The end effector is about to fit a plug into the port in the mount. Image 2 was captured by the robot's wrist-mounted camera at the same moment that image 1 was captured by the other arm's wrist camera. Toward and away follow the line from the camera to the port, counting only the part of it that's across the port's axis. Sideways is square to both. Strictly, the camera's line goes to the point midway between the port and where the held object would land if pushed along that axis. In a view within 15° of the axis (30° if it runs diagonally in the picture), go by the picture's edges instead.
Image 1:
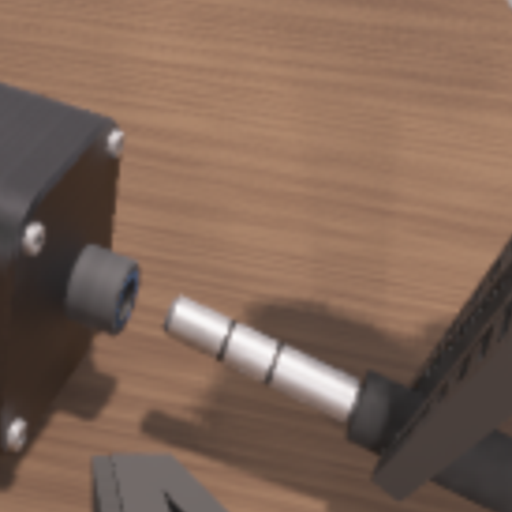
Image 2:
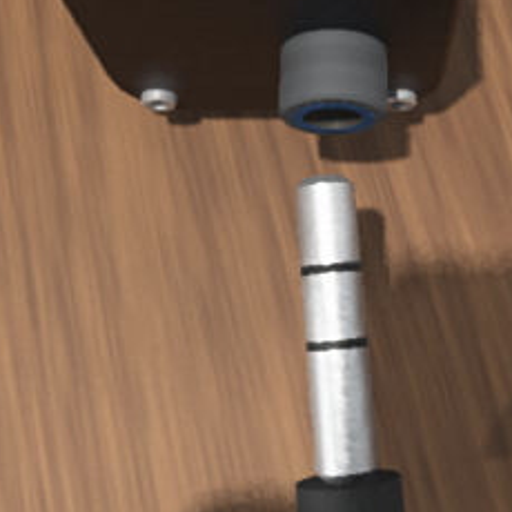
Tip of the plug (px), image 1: [168, 313]
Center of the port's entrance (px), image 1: [127, 299]
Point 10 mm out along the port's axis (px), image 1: [187, 322]
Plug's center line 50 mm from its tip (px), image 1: [492, 469]
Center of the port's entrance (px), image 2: [333, 118]
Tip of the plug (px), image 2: [323, 178]
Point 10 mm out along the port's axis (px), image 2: [332, 206]
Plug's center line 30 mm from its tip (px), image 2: [348, 479]
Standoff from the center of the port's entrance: 7 mm
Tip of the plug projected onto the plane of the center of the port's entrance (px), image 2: [324, 115]
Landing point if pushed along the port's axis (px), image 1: [125, 296]
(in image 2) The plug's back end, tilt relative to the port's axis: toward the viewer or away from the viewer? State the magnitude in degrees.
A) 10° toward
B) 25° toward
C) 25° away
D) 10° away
D
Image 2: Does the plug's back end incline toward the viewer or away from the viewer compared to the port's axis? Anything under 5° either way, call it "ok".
Away
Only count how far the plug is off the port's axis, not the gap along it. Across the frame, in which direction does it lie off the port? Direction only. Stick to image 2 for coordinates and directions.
left
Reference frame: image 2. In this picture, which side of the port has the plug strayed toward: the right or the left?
It has strayed toward the left.
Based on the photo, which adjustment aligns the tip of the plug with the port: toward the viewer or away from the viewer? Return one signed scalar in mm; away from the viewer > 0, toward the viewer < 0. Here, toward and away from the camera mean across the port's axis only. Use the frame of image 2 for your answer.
1
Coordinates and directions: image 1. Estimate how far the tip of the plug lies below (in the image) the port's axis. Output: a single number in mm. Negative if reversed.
0
